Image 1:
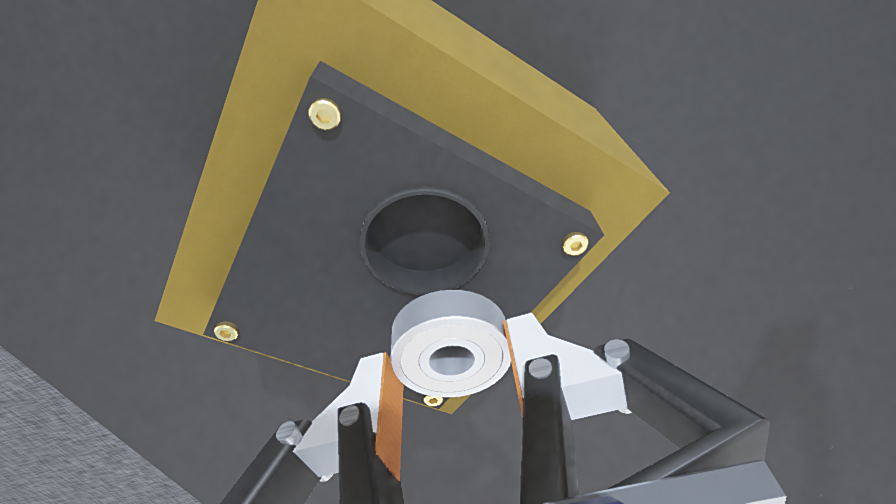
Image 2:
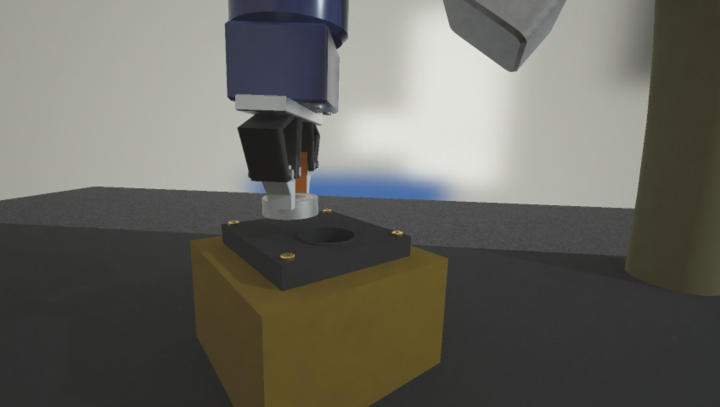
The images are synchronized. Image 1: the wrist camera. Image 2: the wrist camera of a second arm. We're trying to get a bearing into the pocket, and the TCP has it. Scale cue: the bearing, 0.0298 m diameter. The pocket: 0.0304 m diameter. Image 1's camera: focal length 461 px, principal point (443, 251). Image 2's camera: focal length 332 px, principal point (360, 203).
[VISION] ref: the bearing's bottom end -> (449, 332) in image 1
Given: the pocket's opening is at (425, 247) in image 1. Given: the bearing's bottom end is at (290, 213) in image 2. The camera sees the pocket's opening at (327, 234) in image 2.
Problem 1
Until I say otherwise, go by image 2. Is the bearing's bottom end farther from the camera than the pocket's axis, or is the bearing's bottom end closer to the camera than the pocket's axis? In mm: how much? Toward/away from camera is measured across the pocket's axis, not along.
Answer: Farther, 4.7 mm

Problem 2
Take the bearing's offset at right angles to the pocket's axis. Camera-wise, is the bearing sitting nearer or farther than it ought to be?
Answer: farther

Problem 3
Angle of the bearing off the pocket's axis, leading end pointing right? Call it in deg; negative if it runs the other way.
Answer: 0.7

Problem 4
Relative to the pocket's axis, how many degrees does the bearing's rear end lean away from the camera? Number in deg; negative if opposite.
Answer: -0.2
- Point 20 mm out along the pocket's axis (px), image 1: (426, 301)
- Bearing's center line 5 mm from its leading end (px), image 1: (450, 347)
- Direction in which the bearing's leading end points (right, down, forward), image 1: [-0.06, -0.60, 0.79]
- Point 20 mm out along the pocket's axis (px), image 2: (327, 198)
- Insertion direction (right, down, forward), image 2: [-0.03, 0.98, 0.18]
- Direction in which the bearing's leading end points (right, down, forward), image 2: [-0.01, 0.98, 0.19]
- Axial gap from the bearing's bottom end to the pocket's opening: 11.0 mm
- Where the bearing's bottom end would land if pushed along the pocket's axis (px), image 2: (291, 232)
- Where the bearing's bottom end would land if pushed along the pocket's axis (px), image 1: (447, 303)

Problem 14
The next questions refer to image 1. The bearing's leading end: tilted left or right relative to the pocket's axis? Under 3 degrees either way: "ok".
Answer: ok

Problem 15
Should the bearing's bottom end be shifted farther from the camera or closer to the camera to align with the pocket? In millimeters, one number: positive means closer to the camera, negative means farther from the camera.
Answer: 19.8

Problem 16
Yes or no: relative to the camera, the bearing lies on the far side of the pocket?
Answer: Yes
